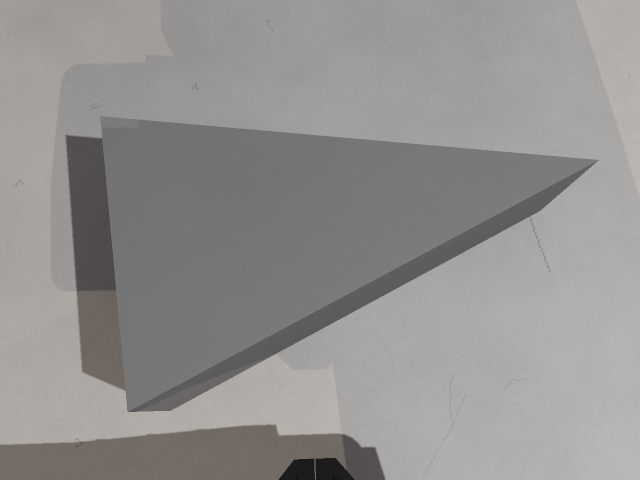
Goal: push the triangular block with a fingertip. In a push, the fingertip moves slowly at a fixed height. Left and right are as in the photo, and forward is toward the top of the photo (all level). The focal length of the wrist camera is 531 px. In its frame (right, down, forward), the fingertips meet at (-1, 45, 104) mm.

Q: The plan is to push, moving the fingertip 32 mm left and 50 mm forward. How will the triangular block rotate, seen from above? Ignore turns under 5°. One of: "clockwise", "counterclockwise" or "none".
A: clockwise

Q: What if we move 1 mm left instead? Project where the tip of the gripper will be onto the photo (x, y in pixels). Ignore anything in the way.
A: (312, 468)

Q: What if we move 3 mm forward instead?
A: (315, 451)
